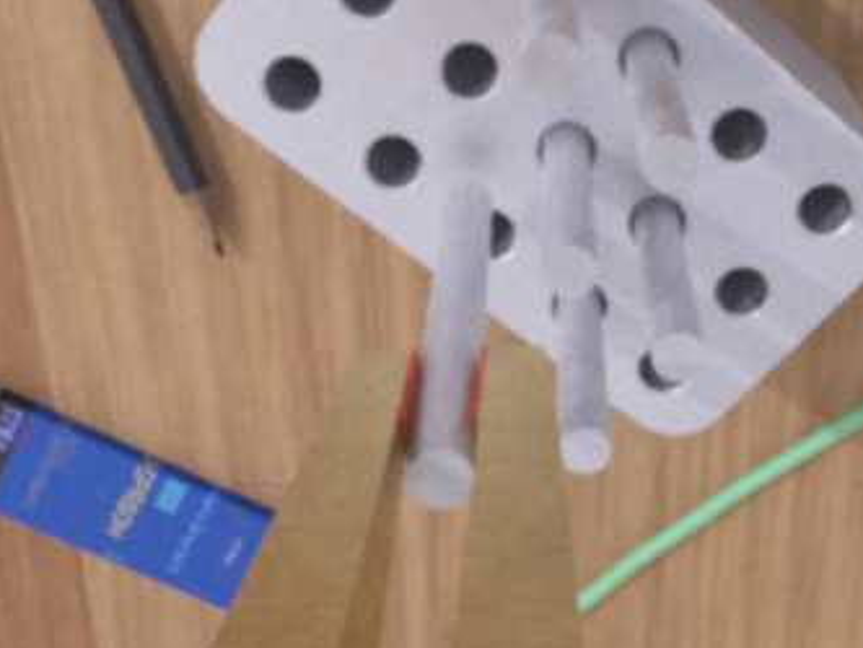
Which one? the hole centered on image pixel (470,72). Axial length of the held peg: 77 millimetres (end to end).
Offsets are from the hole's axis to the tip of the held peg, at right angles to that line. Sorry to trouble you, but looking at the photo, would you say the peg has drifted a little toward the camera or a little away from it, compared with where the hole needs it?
away

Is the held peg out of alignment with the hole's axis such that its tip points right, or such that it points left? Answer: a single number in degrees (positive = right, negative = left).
-1

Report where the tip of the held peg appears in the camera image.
(468, 205)

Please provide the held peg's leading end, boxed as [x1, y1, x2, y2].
[443, 182, 492, 227]

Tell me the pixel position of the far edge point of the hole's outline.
(465, 99)

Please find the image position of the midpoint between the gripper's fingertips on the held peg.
(451, 364)

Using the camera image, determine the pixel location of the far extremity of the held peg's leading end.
(464, 227)

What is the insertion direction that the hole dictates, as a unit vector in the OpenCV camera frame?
[-0.01, -0.49, 0.87]

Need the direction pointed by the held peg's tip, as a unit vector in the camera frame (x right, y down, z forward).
[-0.03, -0.49, 0.87]

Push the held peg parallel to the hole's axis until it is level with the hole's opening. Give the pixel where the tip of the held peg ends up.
(471, 177)

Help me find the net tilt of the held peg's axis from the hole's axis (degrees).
1
